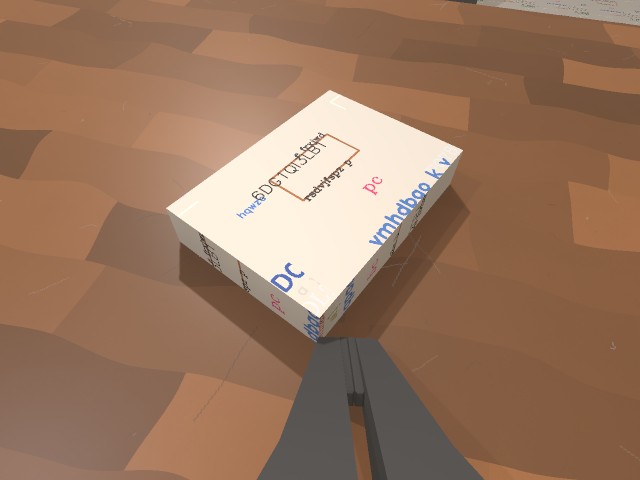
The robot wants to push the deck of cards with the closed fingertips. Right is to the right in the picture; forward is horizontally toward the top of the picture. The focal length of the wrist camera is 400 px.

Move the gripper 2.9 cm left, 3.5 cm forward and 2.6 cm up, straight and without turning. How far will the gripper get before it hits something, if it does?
About 0.3 cm

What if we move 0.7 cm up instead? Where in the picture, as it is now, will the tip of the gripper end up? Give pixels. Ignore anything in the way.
[348, 332]

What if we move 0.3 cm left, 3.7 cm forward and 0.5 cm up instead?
[335, 238]
